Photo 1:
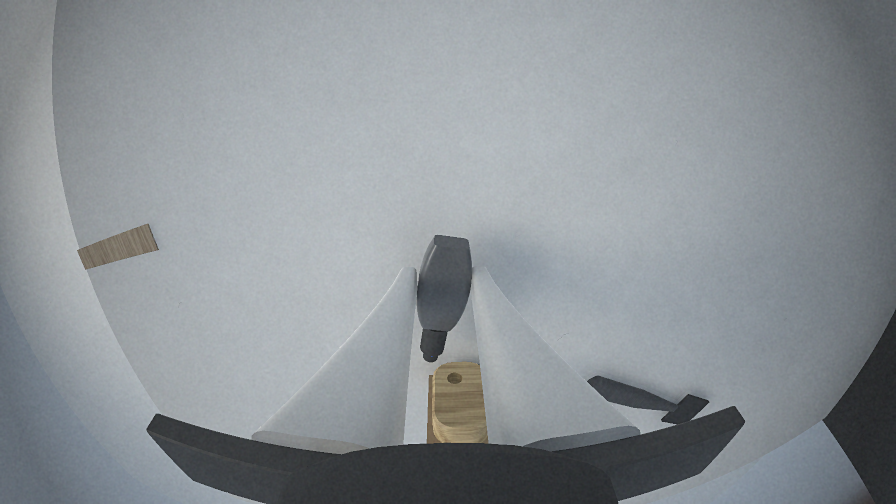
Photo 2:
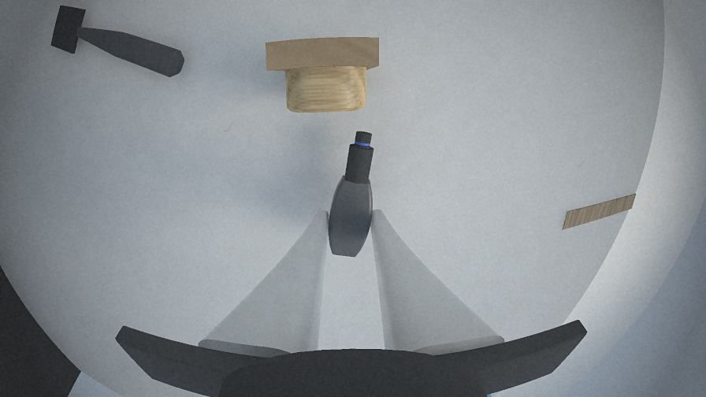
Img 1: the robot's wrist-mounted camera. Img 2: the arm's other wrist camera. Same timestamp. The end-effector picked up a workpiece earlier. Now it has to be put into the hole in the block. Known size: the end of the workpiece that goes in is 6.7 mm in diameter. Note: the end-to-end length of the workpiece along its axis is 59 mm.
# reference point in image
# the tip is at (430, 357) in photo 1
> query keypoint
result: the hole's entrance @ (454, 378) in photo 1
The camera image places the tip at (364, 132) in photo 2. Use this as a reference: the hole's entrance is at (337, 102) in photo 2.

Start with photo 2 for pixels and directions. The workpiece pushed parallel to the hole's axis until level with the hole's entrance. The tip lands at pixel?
(364, 102)
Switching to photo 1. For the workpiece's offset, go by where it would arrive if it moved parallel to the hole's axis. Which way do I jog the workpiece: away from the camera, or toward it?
toward
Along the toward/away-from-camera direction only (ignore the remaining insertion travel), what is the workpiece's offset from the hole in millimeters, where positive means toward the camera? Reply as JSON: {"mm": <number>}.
{"mm": -1.5}
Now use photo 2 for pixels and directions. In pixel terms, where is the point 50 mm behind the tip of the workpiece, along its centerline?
(346, 235)
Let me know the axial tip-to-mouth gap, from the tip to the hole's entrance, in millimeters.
12.9 mm
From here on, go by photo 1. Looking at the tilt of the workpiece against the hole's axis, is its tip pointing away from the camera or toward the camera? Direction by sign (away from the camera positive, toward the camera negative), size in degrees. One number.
4
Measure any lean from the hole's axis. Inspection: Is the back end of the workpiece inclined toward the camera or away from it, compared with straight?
The back end is inclined 4° toward the camera.
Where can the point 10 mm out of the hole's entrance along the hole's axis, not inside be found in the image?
(454, 363)
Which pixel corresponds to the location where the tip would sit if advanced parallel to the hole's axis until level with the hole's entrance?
(431, 376)
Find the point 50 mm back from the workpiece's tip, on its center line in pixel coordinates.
(447, 264)
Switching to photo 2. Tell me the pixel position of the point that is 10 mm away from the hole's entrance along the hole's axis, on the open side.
(337, 126)
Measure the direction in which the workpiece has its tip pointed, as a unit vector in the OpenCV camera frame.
[0.15, -0.91, -0.37]
